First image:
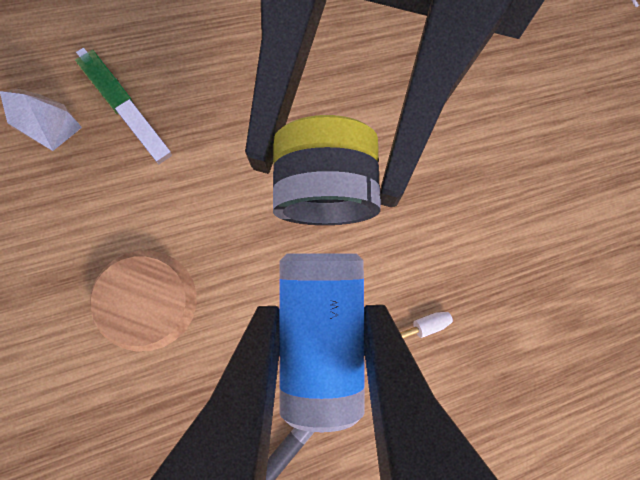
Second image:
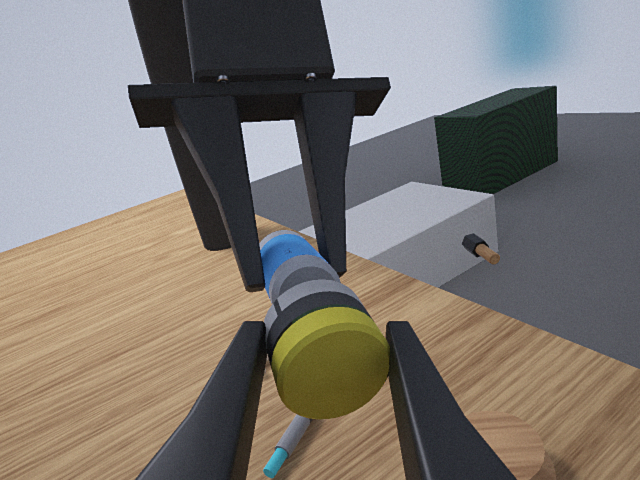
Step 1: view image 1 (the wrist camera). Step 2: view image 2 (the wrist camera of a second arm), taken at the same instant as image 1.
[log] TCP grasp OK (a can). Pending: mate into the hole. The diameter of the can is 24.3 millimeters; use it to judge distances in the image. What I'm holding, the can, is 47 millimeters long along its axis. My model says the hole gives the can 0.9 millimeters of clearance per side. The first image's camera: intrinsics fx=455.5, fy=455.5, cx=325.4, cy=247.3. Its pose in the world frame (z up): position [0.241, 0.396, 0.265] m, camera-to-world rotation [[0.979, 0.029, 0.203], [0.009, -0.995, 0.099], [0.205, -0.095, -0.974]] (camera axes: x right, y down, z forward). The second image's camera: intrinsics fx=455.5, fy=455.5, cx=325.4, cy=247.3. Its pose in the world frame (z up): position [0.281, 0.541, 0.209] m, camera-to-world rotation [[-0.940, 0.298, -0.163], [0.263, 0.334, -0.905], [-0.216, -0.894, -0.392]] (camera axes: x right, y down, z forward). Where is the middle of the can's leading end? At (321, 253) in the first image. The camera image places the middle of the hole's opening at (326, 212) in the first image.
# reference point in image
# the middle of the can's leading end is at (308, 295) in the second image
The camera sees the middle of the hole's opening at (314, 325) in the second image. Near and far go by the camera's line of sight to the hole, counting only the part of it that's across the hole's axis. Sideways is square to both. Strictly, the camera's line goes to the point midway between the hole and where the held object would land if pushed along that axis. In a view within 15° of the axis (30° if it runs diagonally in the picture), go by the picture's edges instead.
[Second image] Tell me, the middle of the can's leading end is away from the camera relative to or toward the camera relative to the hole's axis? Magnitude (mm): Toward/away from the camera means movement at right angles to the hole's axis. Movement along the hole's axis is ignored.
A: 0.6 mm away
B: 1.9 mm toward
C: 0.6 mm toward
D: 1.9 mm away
B
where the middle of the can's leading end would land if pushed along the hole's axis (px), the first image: (321, 210)
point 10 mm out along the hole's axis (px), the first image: (327, 245)
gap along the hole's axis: 13.0 mm
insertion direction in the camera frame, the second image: [0.28, 0.42, -0.86]
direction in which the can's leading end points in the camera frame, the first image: [0.00, -1.00, 0.02]
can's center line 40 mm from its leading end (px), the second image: (285, 261)

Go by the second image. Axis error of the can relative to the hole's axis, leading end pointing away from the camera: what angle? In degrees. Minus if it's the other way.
-9.8

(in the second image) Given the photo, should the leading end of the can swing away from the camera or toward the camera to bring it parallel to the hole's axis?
away
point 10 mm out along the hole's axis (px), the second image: (306, 307)
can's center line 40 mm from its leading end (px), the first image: (321, 393)
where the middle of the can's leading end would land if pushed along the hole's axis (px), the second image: (319, 317)
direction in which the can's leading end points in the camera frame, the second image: [0.27, 0.26, -0.93]
